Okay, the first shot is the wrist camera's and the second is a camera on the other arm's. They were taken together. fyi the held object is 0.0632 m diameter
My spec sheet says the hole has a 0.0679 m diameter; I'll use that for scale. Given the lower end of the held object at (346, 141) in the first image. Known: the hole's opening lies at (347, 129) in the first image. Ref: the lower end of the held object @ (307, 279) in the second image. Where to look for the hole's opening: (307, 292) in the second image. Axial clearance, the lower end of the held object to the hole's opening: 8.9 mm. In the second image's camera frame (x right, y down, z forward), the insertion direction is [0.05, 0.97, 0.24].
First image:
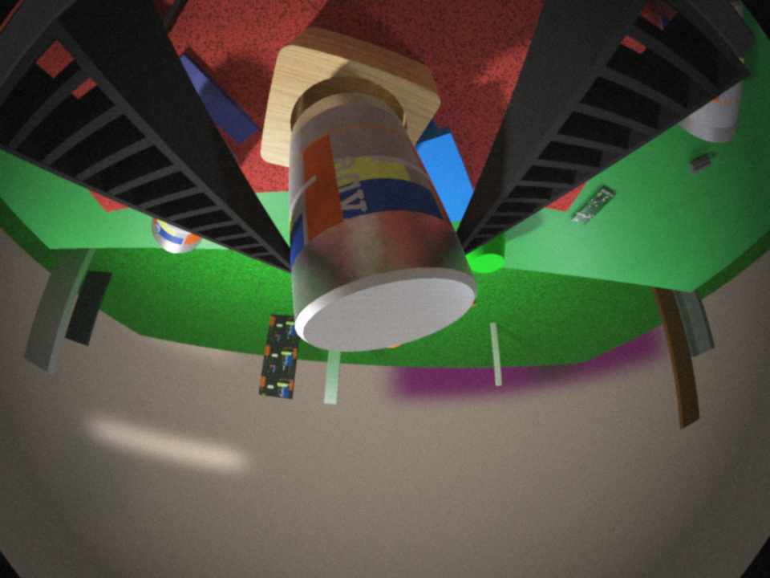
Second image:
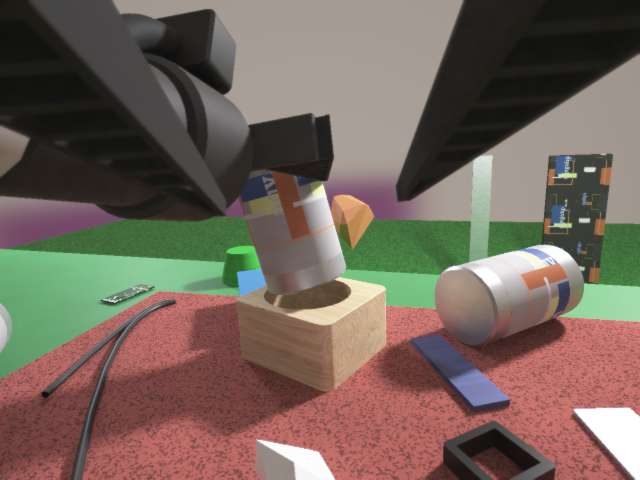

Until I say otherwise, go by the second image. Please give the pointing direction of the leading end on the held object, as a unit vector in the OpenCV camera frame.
[0.28, 0.95, 0.16]

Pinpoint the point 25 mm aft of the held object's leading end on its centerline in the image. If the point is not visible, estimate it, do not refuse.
(298, 249)

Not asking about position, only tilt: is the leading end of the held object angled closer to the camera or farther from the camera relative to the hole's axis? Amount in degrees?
5° closer

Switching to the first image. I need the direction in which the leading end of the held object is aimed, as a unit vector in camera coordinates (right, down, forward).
[-0.21, -0.87, 0.45]

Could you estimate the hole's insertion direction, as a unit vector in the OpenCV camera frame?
[0.03, -0.89, 0.46]

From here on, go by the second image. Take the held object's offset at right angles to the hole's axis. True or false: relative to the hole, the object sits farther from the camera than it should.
True

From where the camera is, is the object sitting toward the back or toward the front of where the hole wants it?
back

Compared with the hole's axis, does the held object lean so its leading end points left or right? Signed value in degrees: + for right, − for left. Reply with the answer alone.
+13

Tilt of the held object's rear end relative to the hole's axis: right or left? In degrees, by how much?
13° left

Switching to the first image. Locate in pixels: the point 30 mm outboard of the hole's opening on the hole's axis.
(340, 159)

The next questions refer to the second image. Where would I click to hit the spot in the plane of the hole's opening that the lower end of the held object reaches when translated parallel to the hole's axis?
(308, 290)

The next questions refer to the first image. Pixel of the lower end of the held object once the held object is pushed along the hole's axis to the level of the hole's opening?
(348, 133)

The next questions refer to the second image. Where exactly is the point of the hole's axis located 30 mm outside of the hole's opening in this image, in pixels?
(305, 255)

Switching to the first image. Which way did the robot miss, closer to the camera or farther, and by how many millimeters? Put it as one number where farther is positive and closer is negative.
+2.8 mm

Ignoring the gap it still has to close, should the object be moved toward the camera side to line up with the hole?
Yes
